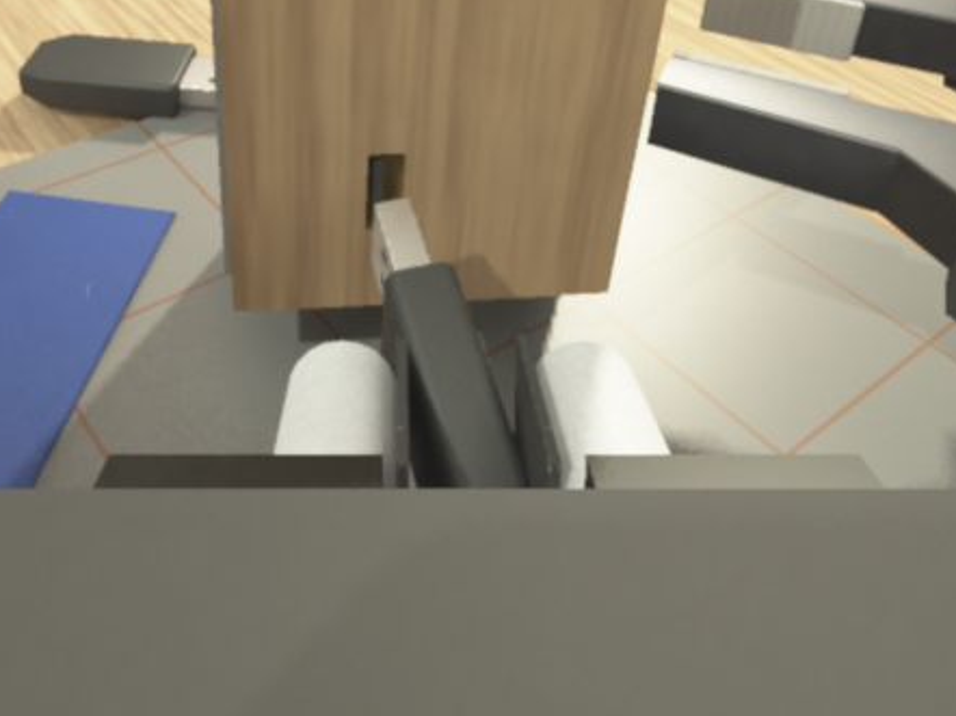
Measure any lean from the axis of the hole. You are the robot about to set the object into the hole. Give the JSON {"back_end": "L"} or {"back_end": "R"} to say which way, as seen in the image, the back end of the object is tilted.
{"back_end": "R"}
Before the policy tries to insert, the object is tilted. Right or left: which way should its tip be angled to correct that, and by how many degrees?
Right, 6 degrees
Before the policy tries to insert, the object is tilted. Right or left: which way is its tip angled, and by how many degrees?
Left, 6 degrees
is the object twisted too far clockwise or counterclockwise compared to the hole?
counterclockwise
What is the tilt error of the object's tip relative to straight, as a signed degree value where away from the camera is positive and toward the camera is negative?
-14°
